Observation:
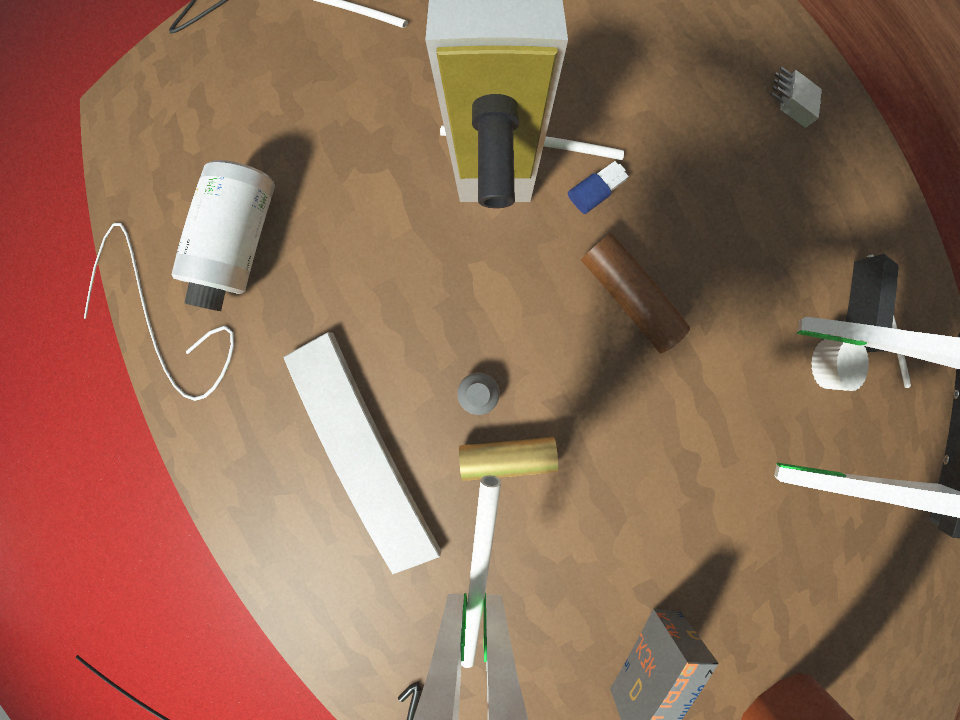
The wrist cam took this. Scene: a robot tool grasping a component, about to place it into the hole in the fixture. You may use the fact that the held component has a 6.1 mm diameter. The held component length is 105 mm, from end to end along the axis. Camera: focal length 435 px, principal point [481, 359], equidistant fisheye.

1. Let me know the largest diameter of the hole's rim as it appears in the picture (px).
25 px
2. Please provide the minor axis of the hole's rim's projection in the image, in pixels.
9 px
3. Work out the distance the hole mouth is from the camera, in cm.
13.5 cm
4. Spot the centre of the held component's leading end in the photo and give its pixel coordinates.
[490, 481]
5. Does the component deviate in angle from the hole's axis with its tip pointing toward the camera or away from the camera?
Toward
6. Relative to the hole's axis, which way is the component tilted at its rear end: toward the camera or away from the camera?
Away
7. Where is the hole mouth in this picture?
[496, 202]
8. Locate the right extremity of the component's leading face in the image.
[501, 482]
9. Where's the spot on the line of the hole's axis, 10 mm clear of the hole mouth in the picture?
[496, 233]
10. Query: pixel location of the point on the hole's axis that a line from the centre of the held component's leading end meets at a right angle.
[496, 478]
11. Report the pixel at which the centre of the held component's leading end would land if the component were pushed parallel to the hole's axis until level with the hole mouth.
[490, 199]
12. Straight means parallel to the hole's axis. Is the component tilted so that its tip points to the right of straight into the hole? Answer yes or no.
yes
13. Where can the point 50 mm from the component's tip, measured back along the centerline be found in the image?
[477, 589]
